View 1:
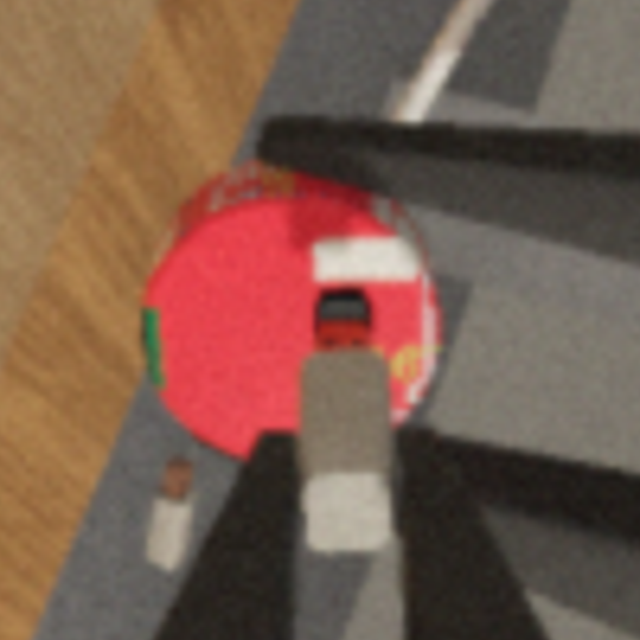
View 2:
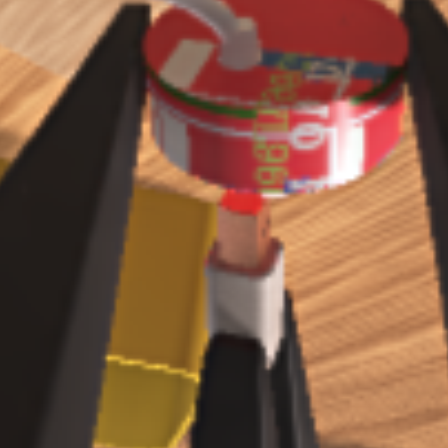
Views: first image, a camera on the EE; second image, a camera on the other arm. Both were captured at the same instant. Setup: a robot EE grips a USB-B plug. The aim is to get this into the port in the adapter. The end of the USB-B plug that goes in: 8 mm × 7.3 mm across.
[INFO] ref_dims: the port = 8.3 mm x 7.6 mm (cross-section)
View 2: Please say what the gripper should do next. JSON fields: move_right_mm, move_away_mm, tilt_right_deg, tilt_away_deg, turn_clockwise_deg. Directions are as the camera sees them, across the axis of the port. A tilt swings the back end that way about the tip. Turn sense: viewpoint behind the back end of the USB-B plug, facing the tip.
{"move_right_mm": 0.0, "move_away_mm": 0.0, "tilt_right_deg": 0, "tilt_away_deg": 0, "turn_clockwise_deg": 0}

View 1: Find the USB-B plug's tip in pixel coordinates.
(344, 348)

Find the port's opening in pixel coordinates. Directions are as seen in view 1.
(343, 311)

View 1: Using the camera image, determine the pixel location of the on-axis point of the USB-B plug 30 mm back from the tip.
(346, 467)

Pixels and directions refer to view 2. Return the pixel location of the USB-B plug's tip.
(243, 197)

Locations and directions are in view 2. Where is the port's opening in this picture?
(242, 143)

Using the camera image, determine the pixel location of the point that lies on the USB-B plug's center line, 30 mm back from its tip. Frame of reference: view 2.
(245, 324)

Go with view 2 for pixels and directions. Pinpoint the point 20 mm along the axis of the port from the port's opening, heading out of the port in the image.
(244, 238)

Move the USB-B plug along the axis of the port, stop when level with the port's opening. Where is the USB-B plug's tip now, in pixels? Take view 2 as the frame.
(242, 143)

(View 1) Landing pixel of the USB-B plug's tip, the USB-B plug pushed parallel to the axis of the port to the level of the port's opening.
(343, 311)
